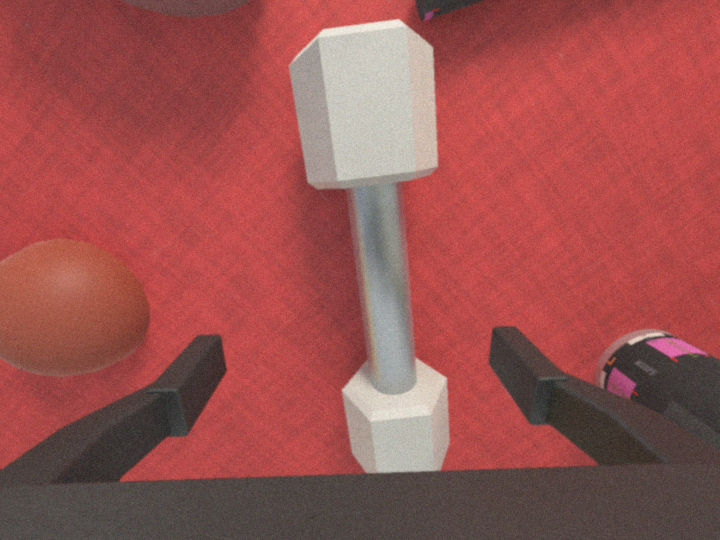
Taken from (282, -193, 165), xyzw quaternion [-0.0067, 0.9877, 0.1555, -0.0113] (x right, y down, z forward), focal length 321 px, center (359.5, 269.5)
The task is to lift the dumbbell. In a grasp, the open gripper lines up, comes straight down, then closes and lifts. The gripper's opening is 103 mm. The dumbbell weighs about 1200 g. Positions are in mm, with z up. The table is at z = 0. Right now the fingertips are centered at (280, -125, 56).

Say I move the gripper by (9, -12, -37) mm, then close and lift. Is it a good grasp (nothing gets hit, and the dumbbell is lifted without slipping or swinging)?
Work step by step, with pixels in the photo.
Open fingertips: (232, 289) and (444, 283)
Their height above the table: 19 mm
Way in: clear.
The fingers overlap it by 17 mm from their tips.
Width at the pads: 23 mm
Once gripped, the pads press on it head-on.
Weight: about 1200 g
Center of mass: (384, 290), 1 mm horizontally from the middle of where it's gripped
The pads can hold that.
Answer: Yes.
